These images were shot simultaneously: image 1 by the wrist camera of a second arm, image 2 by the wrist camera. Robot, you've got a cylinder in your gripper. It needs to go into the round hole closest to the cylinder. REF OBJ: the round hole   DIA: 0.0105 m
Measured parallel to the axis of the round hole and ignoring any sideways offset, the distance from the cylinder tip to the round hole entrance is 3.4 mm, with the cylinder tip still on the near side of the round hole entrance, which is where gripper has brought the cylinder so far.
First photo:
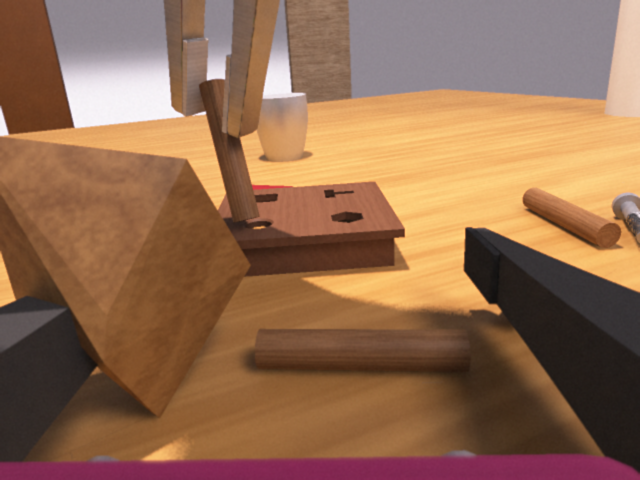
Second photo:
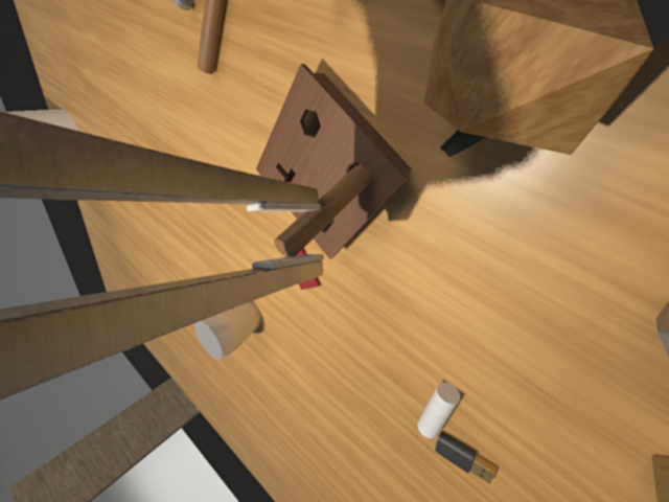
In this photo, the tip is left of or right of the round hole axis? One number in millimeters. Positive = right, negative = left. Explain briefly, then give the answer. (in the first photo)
Tip at x=246, y=219, round hole at x=258, y=223
Gap along the axis ≈ 3.4 mm
Pushed straight in, it lands at x=247, y=228
Its miss has a component of 11.1 px left
Scale that way ≈ 2.61 px/mm
Offset = 11.1 / 2.61 = 4.3 mm
Answer: -4.3
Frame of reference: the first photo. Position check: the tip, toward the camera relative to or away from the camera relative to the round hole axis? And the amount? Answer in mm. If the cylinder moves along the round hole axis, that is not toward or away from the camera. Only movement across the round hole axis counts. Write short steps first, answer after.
The first photo: tip at x=246, y=219, round hole at x=258, y=223
The second photo: tip at x=362, y=175, round hole at x=355, y=175
Let g be the gap along the axis, d the offset away from the first photo's camera, and s the offset to the right in the first photo
s ≈ -4.2 mm
In the first photo it looks 1.9 mm out along the axis: 0.95 g + 0.32 d = 1.9
In the second photo it looks 1.1 mm across the axis (down is positive): 0.56 d - 0.83 s = 1.1
Solving: g = 3.4 mm, d = -4.3 mm
Answer: Toward, 4.3 mm
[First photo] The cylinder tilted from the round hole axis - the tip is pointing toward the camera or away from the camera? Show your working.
If it were straight, the cylinder would be seen about 72° from end-on
It's seen about 92° from end-on
Its back end leans 92 - 72 = 20° away from the camera, so its tip points toward the camera
Answer: Toward
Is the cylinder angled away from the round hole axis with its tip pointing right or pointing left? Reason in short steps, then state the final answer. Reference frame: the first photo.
Tip at x=246, y=219
50 mm back along its center line: x=214, y=89
If it were straight, that would be at x=230, y=81
The difference has a component of 18.7 px left
At about 2.83 px/mm, that's 18.7 / 2.83 = 6.6 mm
Its back end leans asin(6.6 / 50) = 8° that way, so its tip points right
Answer: Right
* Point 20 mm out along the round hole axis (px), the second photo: x=329, y=184
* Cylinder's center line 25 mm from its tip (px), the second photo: x=328, y=207
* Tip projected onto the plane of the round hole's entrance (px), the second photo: x=366, y=173
